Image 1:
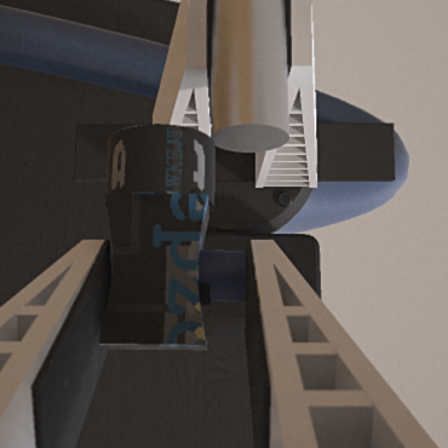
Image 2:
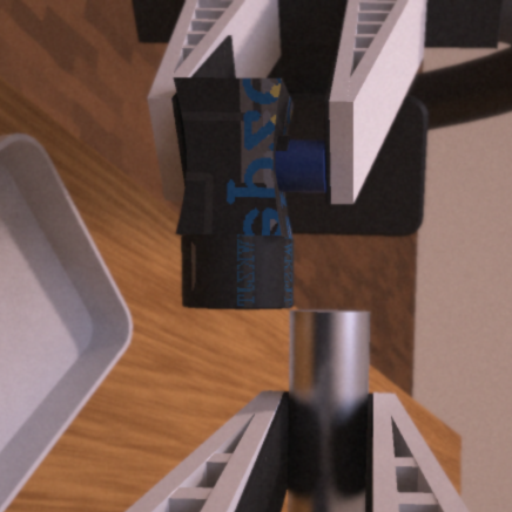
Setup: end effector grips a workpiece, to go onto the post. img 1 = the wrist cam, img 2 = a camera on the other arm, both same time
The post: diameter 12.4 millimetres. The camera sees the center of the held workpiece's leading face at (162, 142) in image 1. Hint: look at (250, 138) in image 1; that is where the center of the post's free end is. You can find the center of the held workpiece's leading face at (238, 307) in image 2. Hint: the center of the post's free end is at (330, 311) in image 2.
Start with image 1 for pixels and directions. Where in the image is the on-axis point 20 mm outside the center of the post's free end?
(251, 264)

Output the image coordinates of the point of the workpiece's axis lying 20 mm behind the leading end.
(158, 267)

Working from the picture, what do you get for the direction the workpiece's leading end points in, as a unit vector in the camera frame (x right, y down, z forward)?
[0.01, -0.96, 0.27]

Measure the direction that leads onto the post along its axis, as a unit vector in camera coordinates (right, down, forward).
[0.01, -0.96, 0.29]

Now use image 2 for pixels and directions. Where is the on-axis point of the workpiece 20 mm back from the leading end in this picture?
(238, 173)

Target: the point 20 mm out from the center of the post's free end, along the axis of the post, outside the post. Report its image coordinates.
(332, 178)

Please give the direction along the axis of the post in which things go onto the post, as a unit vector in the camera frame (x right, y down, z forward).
[-0.02, 1.00, 0.09]

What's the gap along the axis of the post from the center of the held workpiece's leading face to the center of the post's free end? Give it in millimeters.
0.3 mm

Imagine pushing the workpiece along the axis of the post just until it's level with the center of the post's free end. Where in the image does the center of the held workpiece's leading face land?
(238, 309)

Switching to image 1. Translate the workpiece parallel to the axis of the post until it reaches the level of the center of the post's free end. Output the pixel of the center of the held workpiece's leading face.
(162, 140)

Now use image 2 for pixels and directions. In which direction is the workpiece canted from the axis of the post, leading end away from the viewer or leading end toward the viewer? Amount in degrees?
1° away

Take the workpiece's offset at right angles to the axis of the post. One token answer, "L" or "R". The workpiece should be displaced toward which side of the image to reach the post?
R

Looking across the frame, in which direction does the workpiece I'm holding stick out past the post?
To the left.

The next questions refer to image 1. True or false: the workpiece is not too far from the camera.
False

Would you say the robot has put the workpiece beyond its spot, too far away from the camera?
Yes

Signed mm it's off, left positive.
14.0 mm

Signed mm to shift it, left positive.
-14.0 mm
